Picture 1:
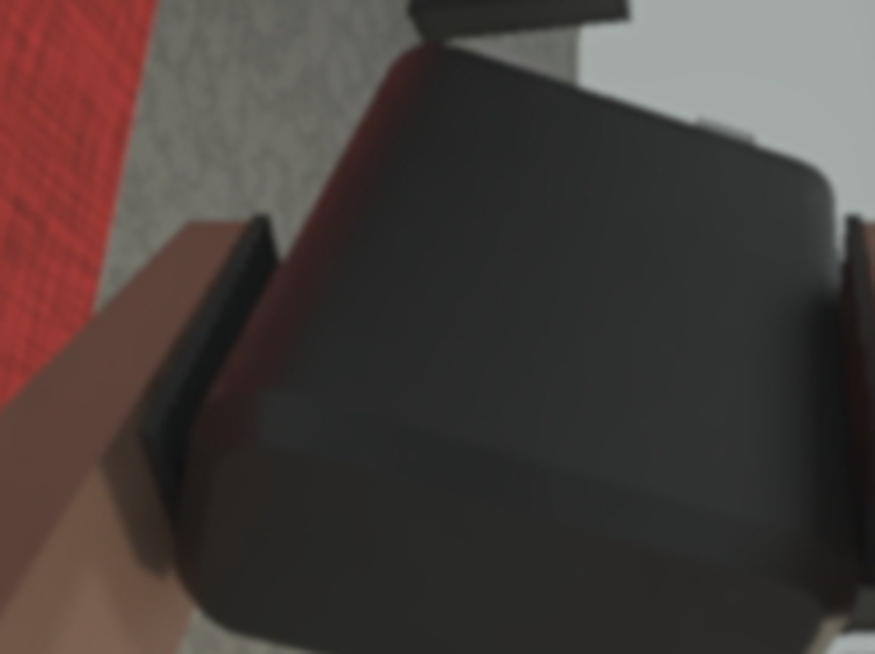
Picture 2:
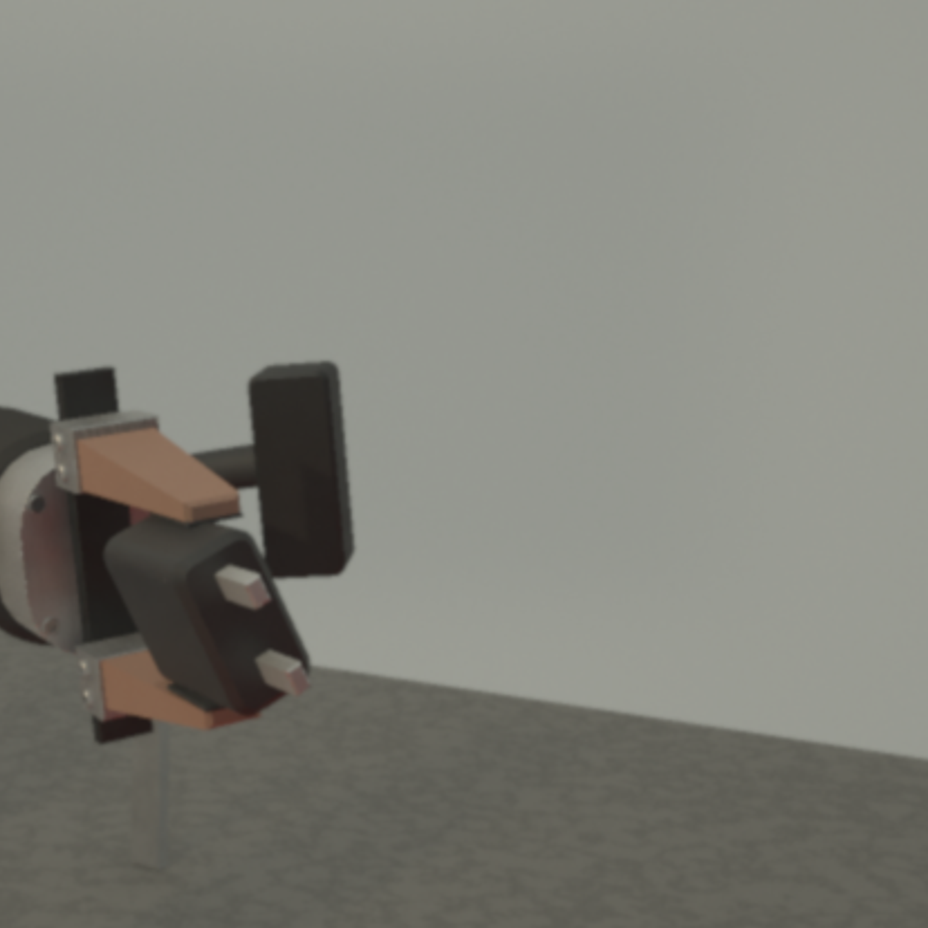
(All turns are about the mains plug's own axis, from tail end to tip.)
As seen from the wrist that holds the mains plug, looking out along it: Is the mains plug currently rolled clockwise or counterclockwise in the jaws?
Clockwise
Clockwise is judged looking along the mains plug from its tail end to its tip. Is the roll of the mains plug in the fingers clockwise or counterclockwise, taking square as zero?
Clockwise
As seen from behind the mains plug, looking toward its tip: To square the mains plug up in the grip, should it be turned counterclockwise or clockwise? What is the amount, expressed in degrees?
Counterclockwise, 19°
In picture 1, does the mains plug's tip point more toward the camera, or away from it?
Away
